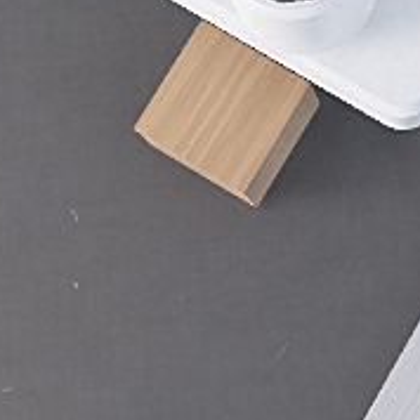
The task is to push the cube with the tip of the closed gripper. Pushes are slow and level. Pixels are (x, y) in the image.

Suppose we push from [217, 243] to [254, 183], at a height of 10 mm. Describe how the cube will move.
It slides, and turns counterclockwise by about 5° (seen from above).
